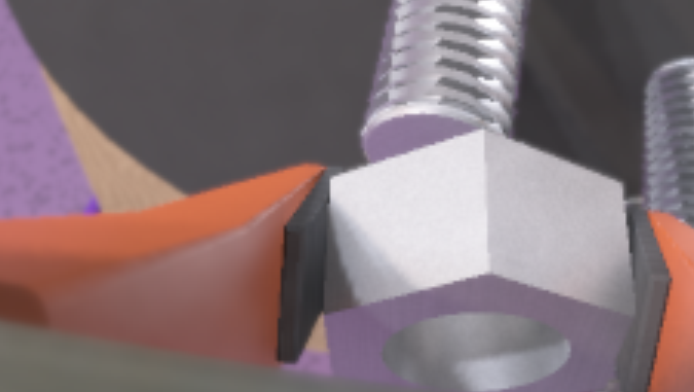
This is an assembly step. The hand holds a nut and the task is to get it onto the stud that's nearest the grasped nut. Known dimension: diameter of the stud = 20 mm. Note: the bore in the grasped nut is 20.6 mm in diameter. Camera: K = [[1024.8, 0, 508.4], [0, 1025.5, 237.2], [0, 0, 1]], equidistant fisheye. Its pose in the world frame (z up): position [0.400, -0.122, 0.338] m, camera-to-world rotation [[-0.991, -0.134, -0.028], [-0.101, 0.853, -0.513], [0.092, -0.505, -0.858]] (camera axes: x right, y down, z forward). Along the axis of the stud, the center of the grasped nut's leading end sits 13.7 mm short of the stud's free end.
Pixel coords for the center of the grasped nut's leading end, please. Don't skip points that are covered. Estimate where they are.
(472, 222)
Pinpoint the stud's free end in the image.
(434, 156)
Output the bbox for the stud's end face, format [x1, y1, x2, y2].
[366, 113, 503, 194]
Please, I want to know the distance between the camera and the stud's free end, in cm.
13.4 cm
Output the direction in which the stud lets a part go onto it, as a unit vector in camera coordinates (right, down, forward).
[0.10, -0.85, 0.51]
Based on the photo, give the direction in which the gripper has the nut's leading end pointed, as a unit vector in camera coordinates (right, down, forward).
[-0.04, -0.86, 0.52]
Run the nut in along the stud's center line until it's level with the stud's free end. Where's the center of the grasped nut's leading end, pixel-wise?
(485, 129)
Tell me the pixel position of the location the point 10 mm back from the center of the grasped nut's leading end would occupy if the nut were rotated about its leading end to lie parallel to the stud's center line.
(461, 298)
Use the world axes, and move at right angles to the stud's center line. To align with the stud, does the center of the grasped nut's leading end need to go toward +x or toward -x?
+x
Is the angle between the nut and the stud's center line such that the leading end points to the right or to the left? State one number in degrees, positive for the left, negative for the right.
8
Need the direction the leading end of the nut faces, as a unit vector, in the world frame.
[0.14, -0.99, -0.01]
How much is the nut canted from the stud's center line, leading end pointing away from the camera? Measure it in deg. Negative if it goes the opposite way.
1
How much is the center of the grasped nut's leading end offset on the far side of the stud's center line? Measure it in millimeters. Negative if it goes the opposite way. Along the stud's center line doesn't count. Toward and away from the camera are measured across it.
-8
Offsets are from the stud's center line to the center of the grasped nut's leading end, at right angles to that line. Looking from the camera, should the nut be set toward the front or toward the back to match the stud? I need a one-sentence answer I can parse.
It should be set toward the back.
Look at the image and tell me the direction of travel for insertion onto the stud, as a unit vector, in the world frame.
[0.00, -1.00, 0.00]
